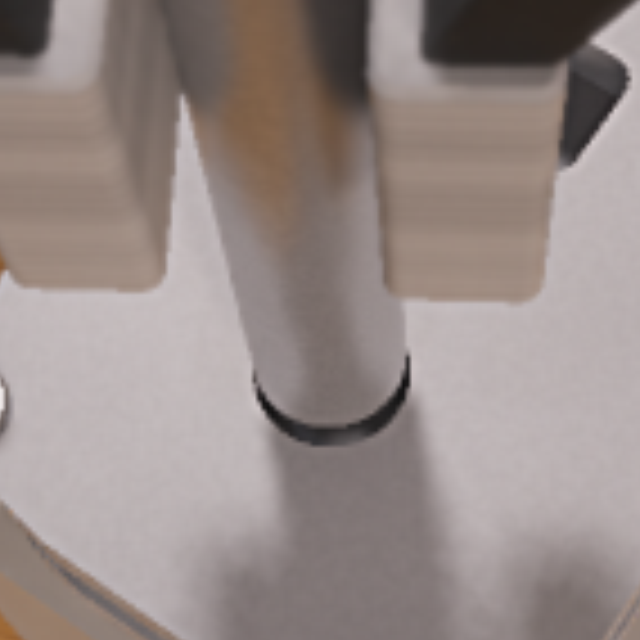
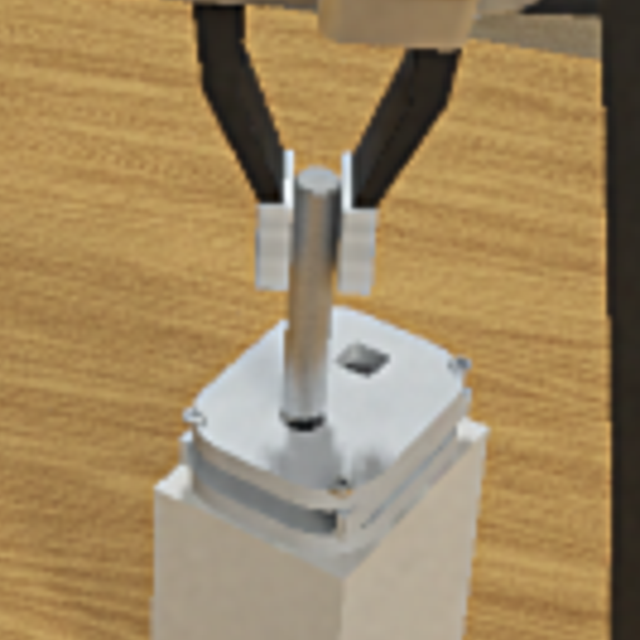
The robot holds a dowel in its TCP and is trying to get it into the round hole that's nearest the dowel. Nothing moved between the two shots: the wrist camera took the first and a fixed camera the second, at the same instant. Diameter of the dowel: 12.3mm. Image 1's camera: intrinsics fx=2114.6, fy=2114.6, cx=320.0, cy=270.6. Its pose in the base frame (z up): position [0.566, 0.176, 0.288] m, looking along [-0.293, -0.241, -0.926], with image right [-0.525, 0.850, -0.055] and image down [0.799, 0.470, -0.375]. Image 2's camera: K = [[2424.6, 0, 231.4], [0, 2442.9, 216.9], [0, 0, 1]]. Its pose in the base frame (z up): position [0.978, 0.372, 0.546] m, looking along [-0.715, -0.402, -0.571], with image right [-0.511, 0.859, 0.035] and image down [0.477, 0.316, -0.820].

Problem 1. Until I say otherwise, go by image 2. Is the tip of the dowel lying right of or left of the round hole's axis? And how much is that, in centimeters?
0.0 cm
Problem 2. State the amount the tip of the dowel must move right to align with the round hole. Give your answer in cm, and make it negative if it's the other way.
0.0
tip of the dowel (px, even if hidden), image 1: (329, 356)
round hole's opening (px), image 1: (331, 371)
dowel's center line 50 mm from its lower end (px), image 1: (285, 64)
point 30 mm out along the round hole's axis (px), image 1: (309, 225)
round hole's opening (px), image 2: (302, 415)
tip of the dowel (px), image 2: (303, 406)
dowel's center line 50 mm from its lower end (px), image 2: (313, 255)
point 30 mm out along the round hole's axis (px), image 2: (308, 327)
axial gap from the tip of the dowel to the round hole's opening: 0.3 cm
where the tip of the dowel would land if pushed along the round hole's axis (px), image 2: (302, 415)
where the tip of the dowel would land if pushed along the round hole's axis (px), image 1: (331, 370)
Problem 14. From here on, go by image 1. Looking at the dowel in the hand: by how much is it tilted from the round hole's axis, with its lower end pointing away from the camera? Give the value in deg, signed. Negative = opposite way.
0
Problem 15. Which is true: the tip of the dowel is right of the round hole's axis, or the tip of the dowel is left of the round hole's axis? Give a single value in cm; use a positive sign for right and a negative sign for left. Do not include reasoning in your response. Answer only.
0.0
